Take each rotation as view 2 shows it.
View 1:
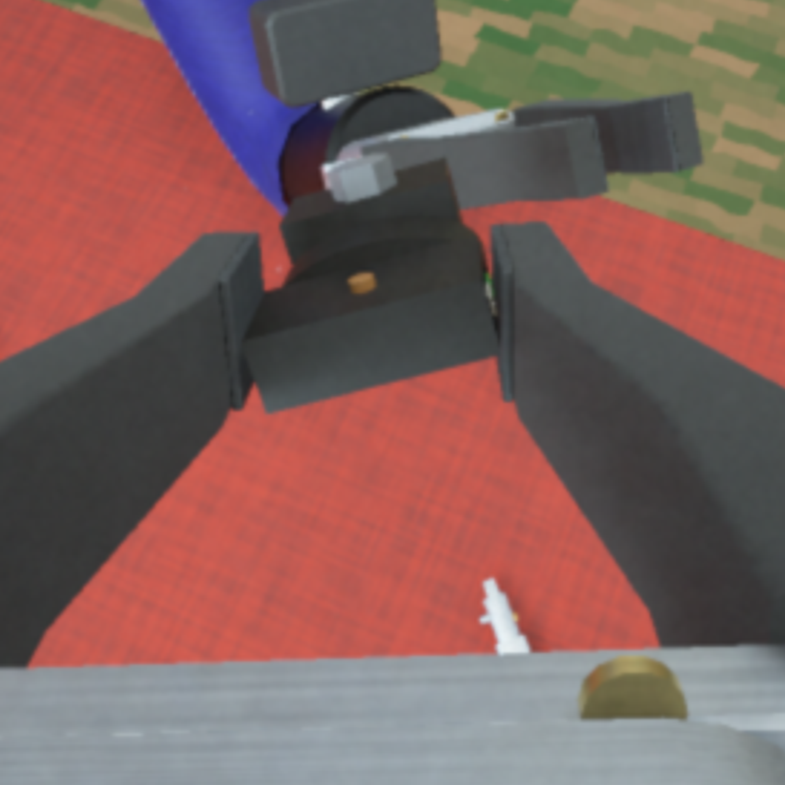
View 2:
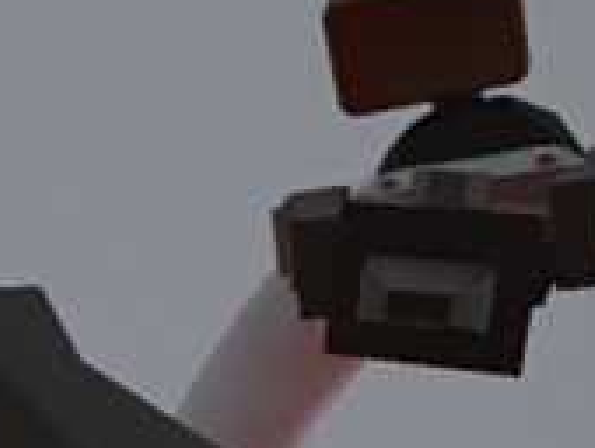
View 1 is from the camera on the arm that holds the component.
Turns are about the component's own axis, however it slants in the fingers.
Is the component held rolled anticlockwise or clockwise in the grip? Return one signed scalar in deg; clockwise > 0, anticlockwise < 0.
+13
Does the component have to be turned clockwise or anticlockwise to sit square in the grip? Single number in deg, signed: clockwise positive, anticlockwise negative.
-13
